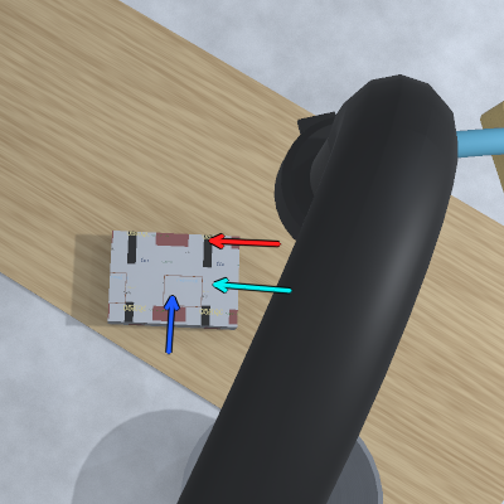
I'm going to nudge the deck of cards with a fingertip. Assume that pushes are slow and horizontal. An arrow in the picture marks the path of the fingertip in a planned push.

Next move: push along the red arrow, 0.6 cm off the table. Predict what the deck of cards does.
It slides, and turns counterclockwise by about 15° (seen from above).
